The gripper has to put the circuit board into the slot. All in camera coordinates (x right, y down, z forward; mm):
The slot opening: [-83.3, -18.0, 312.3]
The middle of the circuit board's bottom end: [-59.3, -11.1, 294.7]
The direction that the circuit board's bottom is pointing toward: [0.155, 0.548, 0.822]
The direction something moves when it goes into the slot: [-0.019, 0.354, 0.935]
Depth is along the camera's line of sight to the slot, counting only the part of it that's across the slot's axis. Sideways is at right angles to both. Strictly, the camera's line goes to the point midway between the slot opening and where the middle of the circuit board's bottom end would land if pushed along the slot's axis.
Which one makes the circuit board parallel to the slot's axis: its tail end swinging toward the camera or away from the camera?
toward

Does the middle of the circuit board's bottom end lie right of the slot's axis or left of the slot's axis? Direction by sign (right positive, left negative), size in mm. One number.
14.7

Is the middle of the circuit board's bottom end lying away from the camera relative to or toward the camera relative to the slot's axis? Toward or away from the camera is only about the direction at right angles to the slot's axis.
toward
